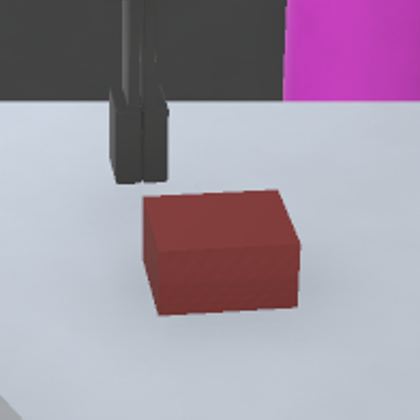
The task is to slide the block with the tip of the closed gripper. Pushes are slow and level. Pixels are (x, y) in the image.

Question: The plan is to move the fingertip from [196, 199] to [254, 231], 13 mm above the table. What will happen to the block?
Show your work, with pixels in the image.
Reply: In the image, it goes mostly right.
The center of mass is at [219, 251].
The push's line passes above the center of mass.
Pushing right, above the center of mass, turns it clockwise.
Answer: It slides, and turns clockwise by about 15° (seen from above).
